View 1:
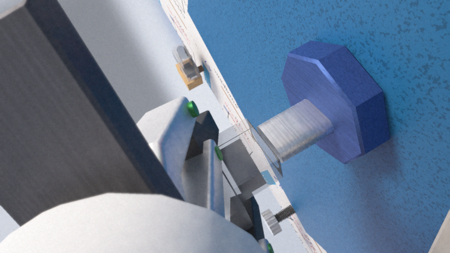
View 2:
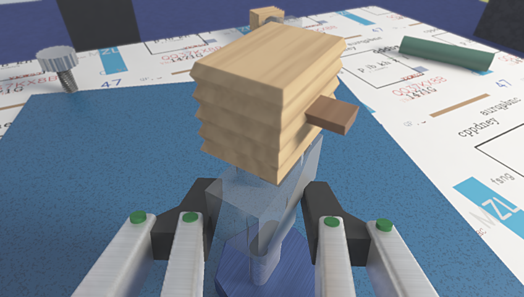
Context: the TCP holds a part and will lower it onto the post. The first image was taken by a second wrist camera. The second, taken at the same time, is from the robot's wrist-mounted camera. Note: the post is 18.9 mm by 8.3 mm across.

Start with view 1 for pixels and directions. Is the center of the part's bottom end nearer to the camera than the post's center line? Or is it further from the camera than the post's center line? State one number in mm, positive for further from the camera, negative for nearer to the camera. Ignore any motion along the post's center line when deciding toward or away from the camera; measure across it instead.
0.0

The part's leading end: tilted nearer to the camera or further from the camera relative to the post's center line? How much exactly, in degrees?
0°

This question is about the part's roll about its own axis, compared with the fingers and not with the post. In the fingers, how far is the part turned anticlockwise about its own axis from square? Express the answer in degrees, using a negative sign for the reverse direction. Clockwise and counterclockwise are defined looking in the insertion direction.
-30

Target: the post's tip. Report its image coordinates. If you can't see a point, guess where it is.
(269,144)

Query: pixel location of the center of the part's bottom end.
(264,147)

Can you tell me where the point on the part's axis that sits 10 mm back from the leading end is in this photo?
(242,159)

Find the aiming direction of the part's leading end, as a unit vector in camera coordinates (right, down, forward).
[0.86, -0.49, 0.11]

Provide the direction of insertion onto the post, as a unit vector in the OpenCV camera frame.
[0.87, -0.49, 0.11]

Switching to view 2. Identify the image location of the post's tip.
(266,237)

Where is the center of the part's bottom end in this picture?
(266,234)

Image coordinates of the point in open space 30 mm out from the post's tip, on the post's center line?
(269,186)

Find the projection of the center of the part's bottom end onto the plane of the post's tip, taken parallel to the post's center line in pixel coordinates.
(266,237)

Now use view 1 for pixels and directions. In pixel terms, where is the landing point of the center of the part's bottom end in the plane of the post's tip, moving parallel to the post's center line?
(269,144)
